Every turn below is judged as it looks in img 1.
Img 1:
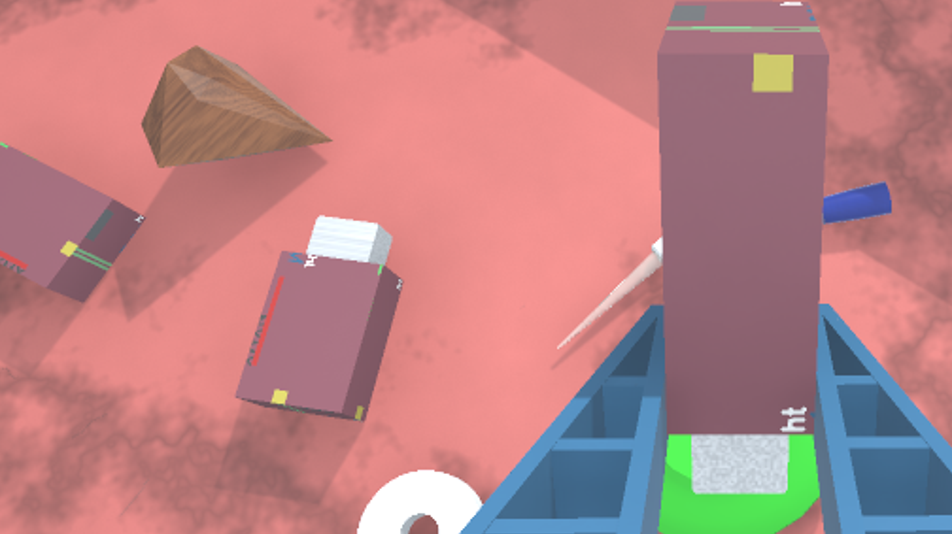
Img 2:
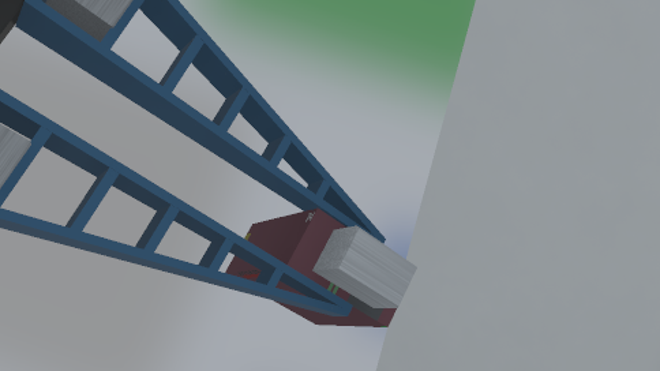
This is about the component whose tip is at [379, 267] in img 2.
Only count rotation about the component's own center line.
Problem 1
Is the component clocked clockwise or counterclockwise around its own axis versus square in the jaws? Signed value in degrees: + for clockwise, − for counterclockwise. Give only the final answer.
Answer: 0
